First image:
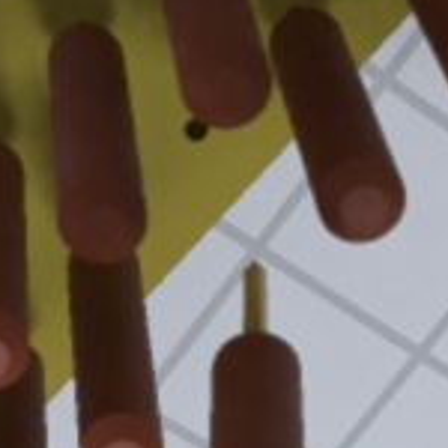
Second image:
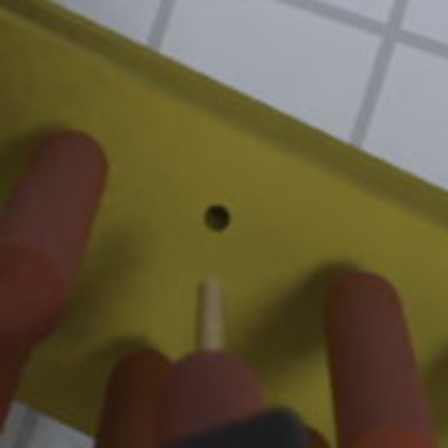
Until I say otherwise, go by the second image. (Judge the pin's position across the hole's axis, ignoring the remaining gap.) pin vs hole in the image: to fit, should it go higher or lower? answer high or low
low
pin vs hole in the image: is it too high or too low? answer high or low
high
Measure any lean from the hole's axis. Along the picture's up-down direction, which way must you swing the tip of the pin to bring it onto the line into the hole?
Downward
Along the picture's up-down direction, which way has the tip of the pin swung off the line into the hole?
Upward
